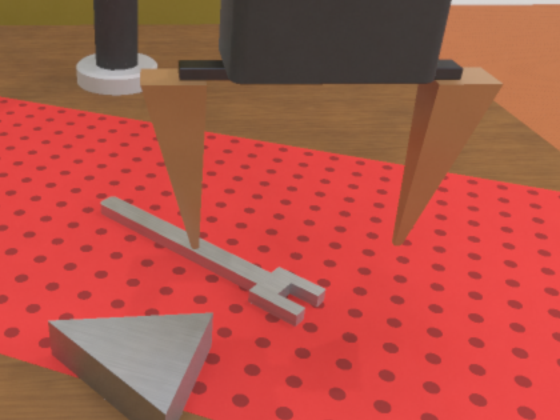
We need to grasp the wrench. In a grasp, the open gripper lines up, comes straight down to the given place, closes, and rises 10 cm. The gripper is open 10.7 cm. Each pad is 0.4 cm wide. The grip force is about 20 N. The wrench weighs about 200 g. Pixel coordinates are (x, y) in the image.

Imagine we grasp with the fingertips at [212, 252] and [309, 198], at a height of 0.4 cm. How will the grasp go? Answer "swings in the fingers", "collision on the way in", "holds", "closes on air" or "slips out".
collision on the way in
